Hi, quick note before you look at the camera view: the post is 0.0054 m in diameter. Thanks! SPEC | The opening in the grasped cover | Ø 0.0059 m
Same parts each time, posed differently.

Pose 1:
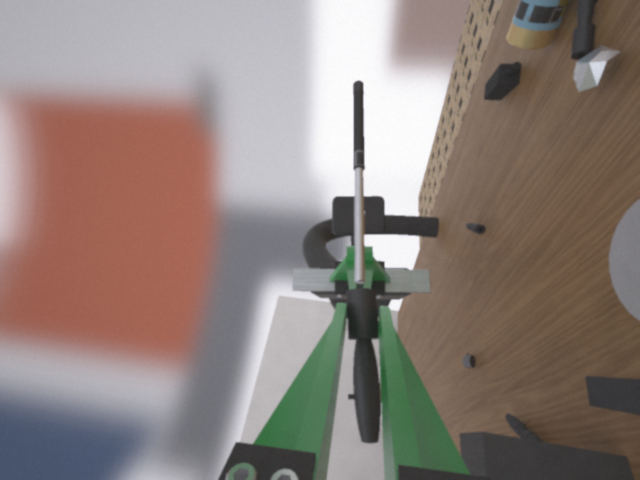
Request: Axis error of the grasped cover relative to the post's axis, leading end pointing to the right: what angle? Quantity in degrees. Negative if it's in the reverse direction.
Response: -3

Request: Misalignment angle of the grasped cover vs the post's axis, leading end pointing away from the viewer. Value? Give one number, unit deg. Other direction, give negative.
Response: -1
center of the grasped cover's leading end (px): (360, 291)
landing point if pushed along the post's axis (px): (360, 278)
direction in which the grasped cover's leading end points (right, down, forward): [-0.01, -0.93, 0.38]

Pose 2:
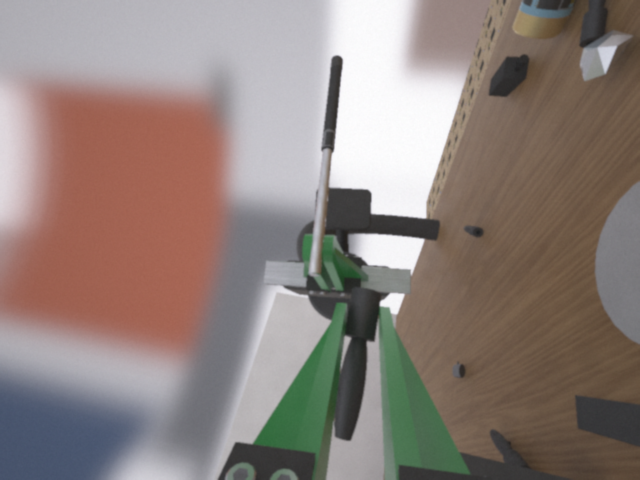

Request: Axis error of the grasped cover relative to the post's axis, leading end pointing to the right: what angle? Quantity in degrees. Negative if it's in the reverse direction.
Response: +7

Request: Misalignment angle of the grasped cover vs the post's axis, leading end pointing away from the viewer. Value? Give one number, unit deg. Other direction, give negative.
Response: -1
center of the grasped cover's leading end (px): (366, 291)
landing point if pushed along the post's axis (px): (367, 287)
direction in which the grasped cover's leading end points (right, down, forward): [0.21, -0.90, 0.37]

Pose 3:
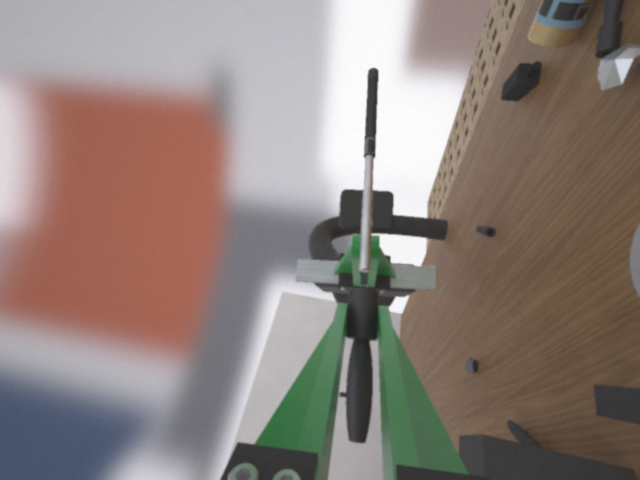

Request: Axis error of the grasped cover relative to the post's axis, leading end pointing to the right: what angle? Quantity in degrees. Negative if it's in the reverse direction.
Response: 0

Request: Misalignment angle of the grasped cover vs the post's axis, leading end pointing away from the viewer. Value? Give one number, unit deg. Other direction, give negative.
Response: 0
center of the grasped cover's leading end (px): (363, 291)
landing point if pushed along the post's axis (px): (364, 271)
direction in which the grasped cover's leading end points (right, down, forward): [0.09, -0.91, 0.39]

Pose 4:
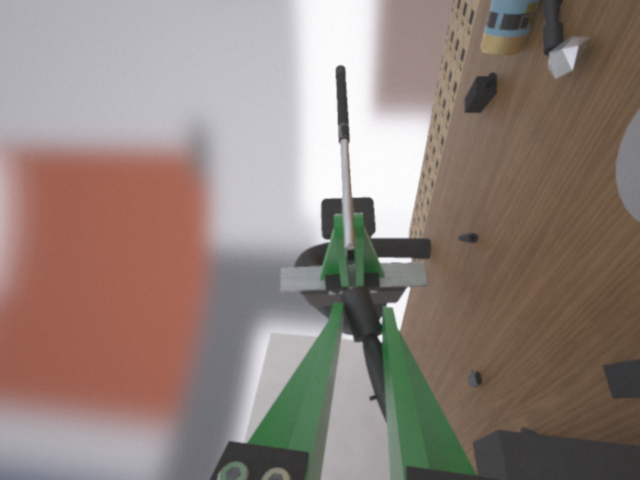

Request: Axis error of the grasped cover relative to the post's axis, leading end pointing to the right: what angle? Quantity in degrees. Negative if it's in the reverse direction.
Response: -15
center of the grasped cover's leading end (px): (353, 292)
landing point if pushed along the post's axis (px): (352, 263)
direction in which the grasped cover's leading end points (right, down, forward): [-0.27, -0.82, 0.50]

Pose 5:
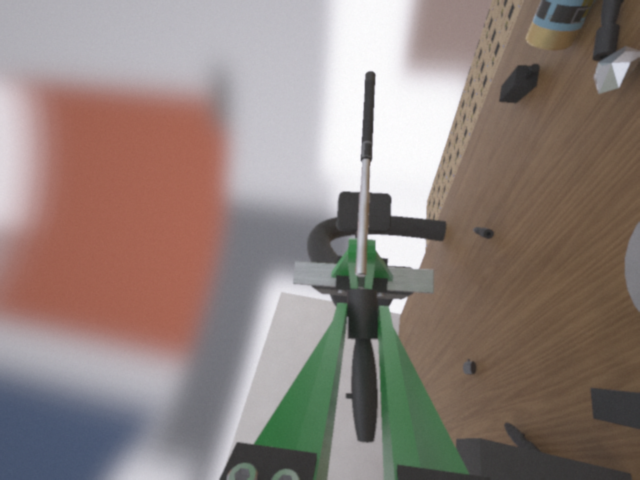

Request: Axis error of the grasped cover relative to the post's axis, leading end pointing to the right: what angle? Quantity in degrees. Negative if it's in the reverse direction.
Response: -4

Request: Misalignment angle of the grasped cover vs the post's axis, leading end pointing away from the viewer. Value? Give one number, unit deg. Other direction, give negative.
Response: -3
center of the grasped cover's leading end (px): (361, 291)
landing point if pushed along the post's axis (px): (362, 275)
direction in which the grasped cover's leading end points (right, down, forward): [0.02, -0.94, 0.35]

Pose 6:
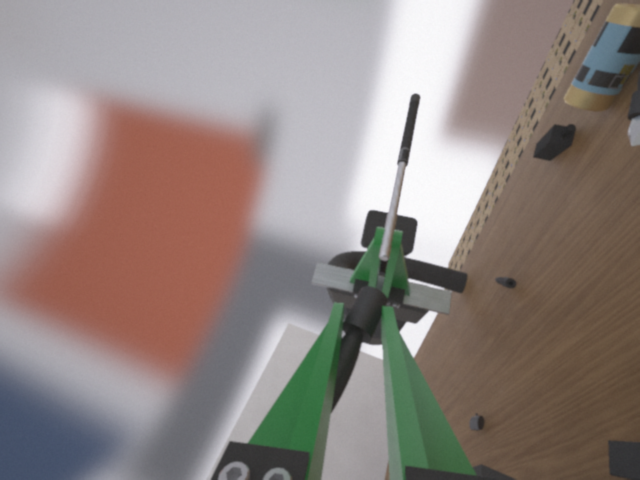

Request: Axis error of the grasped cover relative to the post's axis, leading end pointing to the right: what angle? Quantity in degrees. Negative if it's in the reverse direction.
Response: +12

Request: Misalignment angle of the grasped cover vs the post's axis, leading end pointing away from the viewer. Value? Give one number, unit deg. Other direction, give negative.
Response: +11
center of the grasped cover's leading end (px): (374, 295)
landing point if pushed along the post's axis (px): (381, 257)
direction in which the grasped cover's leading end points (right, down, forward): [0.47, -0.65, 0.60]

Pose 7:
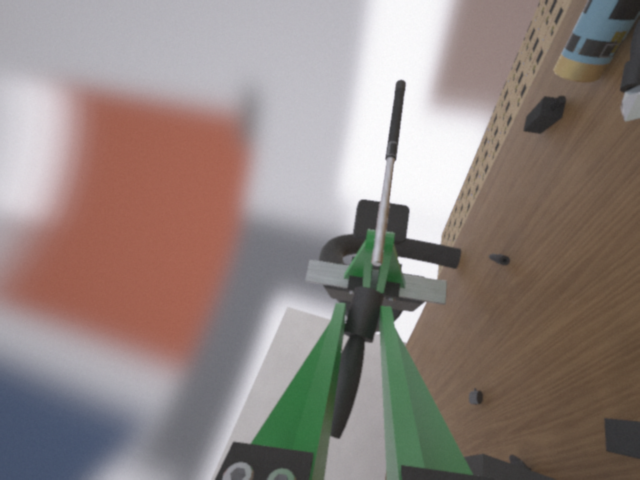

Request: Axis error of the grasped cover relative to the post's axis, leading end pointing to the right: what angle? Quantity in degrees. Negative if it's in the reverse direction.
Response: +6

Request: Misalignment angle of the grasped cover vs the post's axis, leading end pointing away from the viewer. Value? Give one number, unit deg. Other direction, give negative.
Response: 0
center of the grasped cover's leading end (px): (369, 292)
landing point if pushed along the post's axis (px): (373, 263)
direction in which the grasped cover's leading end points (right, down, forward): [0.31, -0.85, 0.42]
